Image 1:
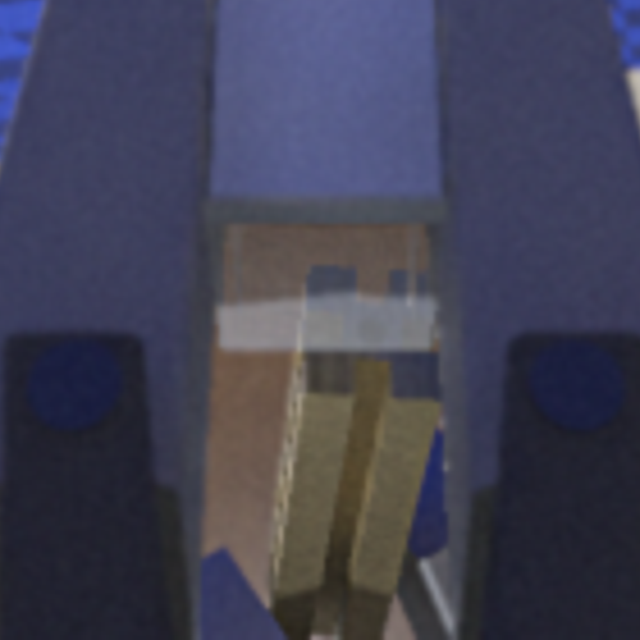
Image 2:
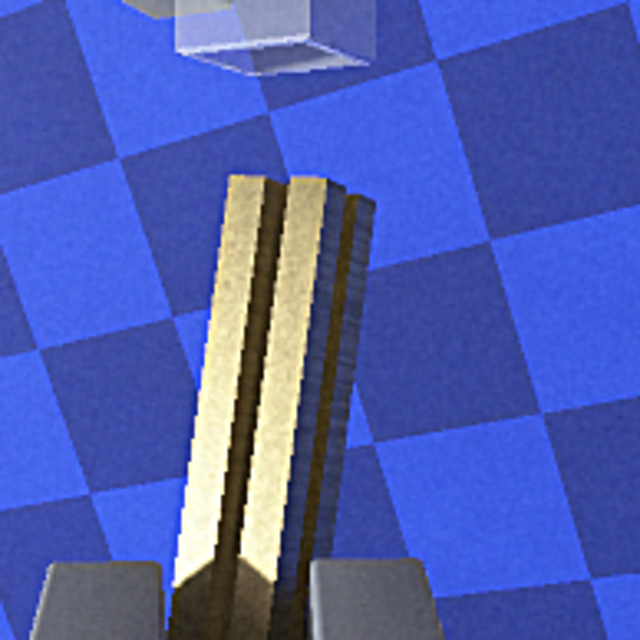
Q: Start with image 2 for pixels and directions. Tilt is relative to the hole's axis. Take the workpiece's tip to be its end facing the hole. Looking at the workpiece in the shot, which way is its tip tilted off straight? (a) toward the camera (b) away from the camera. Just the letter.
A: b
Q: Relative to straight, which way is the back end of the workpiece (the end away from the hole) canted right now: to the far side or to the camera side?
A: Camera side
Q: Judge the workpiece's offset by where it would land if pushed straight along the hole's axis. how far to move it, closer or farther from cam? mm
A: farther, 2.7 mm
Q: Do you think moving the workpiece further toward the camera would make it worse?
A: Yes
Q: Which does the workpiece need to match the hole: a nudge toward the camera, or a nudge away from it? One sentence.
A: It needs a nudge away from the camera.
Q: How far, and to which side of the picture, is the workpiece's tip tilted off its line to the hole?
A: 8° to the right
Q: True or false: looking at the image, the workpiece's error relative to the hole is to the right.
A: True
